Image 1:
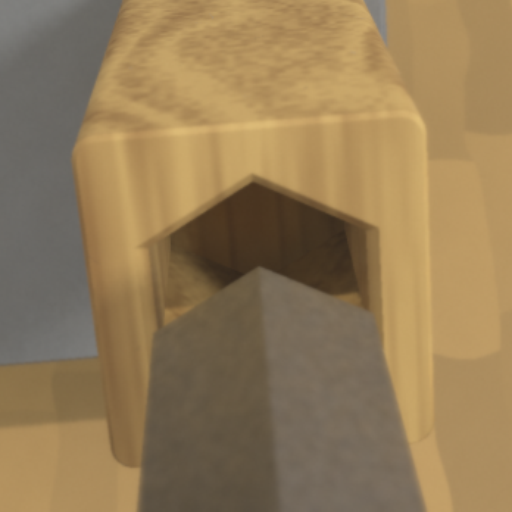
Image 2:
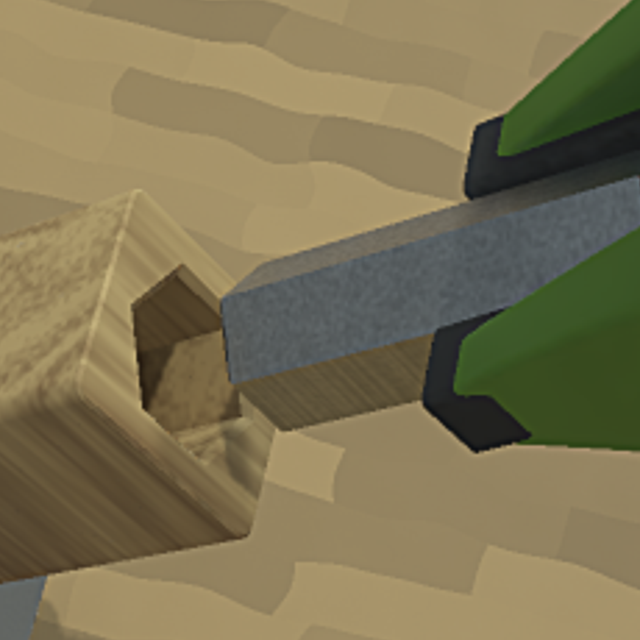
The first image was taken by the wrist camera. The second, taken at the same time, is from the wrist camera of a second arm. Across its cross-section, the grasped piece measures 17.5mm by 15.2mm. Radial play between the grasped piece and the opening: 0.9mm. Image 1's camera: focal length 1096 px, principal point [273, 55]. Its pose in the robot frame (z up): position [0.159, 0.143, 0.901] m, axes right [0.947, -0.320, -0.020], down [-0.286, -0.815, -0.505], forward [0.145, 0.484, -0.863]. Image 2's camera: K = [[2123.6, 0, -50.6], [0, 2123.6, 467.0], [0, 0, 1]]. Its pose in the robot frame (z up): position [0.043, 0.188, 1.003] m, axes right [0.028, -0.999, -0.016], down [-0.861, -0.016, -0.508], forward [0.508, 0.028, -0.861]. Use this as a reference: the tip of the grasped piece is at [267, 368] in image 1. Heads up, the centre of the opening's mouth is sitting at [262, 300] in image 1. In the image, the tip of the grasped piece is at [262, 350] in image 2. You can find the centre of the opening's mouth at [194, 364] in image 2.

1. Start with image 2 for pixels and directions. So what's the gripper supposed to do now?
It's lined up and straight, so guide it straight in.
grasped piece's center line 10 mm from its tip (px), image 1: [275, 460]
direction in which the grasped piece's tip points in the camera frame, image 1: [-0.06, -0.30, 0.95]
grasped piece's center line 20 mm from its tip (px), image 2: [432, 304]
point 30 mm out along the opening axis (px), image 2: [444, 298]
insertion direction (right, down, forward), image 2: [-0.71, 0.17, 0.69]
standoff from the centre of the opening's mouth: 0.84 cm
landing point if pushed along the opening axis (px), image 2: [197, 367]
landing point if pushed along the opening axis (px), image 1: [262, 306]
